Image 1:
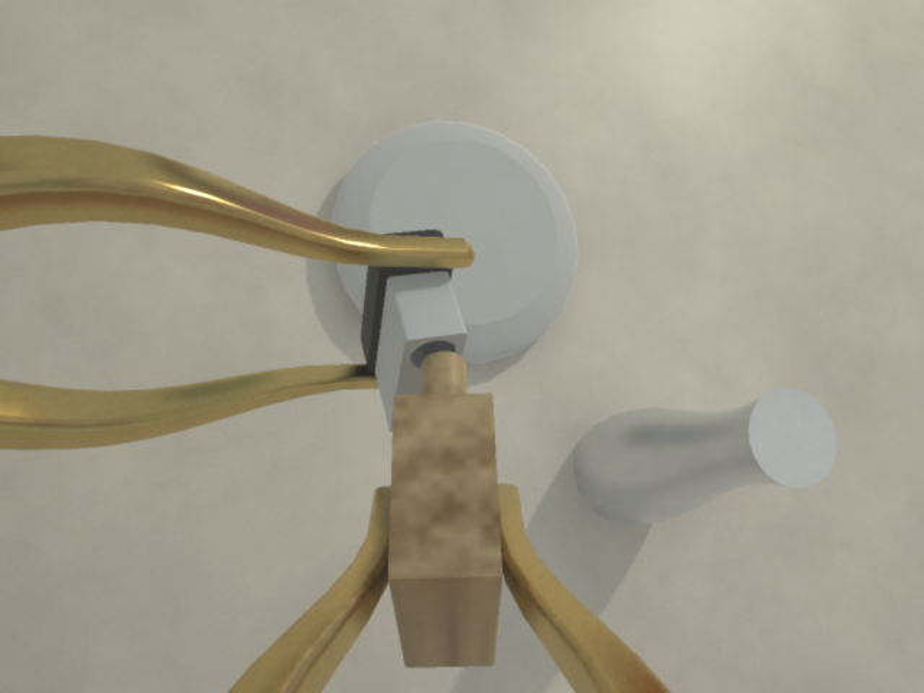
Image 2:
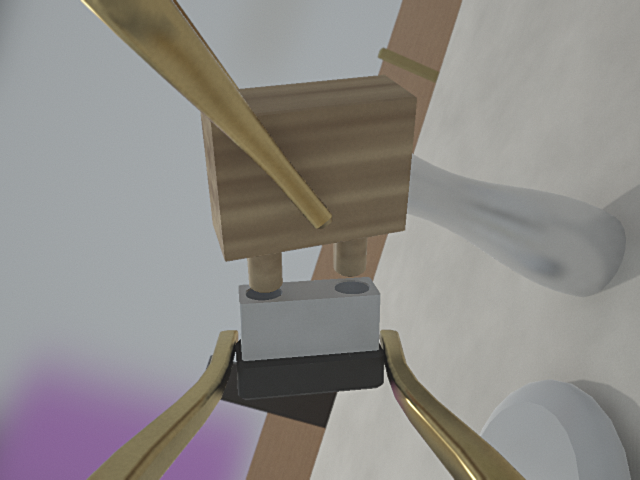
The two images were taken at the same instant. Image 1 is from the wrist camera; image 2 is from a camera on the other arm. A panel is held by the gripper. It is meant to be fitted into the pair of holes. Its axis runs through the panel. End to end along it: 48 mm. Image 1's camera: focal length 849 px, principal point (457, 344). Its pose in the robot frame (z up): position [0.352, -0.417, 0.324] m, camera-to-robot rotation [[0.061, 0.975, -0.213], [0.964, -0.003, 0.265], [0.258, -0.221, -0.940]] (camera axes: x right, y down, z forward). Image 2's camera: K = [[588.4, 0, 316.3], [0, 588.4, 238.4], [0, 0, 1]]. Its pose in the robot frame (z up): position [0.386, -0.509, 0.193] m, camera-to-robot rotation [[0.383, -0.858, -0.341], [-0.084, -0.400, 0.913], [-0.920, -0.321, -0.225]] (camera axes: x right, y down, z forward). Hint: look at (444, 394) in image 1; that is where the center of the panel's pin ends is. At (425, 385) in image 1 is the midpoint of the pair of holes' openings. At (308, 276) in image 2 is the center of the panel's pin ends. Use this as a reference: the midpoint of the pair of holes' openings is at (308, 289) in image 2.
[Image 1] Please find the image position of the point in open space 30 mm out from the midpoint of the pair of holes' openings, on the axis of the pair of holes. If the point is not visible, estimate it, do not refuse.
(463, 520)

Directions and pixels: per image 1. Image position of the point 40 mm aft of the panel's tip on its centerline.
(447, 582)

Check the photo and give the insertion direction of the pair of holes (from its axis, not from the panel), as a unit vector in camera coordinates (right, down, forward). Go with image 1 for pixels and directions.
[-0.25, -0.81, 0.53]

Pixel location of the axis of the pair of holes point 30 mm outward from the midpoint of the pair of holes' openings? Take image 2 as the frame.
(306, 173)

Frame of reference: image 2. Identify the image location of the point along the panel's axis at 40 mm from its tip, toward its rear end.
(307, 130)

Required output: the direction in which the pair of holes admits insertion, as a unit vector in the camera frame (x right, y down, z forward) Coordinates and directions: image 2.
[0.01, 0.95, 0.31]

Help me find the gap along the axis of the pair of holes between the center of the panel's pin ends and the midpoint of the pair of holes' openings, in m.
0.0022 m

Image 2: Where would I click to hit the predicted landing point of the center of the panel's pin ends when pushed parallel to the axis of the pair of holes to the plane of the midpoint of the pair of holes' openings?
(308, 284)

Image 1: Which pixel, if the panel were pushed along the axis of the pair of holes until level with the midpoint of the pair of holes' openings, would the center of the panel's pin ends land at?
(442, 385)

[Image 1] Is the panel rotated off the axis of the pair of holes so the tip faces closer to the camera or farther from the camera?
farther

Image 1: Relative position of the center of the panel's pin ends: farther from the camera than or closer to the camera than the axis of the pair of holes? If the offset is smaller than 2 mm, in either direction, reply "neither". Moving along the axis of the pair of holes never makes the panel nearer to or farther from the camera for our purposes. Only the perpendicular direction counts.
neither

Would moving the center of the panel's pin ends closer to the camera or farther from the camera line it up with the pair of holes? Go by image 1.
closer

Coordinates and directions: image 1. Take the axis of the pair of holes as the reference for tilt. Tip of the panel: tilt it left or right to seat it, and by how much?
Left by 13°

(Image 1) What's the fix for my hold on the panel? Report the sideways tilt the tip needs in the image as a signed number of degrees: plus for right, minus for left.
-13°

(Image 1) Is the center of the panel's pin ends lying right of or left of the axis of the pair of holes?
right

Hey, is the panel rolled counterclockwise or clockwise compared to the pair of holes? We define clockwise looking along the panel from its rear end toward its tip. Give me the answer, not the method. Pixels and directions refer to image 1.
counterclockwise

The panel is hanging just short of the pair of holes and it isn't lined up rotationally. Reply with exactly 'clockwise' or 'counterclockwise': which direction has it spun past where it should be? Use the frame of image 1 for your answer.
counterclockwise

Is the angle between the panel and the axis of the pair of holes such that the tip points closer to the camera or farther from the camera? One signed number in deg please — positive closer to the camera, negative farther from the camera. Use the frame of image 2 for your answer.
-14
